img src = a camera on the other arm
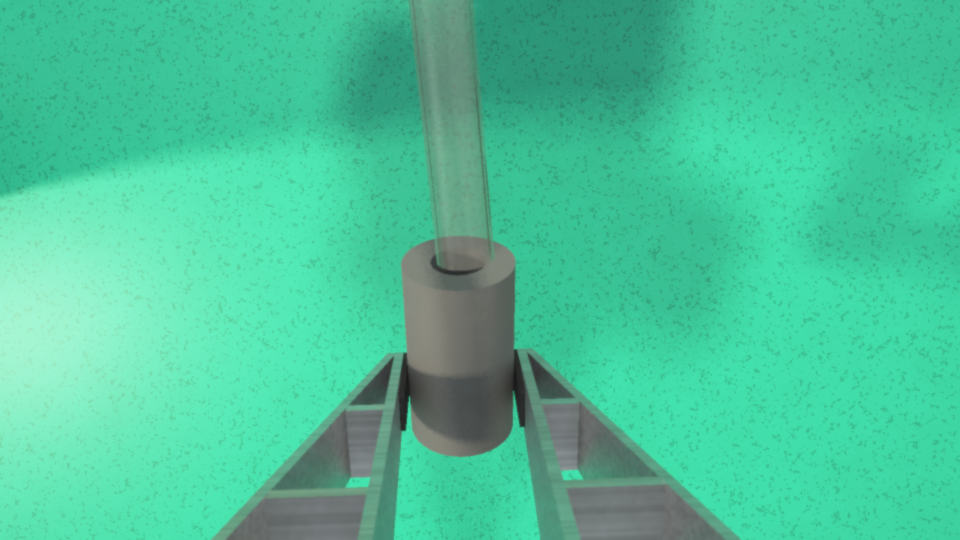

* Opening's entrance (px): x=458, y=261
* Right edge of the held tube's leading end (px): x=494, y=257
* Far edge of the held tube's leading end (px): x=465, y=251
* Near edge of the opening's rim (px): x=458, y=275
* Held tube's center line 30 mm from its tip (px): x=443, y=29
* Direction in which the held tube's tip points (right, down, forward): [0.09, 0.93, 0.35]
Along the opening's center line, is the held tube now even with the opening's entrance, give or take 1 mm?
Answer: No
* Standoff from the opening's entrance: 18 mm
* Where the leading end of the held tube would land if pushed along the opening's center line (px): x=467, y=366
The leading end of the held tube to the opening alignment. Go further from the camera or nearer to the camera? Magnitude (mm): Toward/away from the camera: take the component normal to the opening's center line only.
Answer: Further, 32 mm
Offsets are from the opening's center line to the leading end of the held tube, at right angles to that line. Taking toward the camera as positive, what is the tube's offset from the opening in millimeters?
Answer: 32 mm
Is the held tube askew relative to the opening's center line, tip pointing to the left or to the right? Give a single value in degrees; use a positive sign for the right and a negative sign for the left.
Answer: 4
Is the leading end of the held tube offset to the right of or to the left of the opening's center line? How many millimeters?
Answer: Right, 1 mm
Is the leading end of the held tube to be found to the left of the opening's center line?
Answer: No
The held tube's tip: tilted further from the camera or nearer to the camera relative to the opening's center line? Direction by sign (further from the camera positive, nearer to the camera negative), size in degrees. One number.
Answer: -9
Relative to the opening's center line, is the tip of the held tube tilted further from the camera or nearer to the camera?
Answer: Nearer
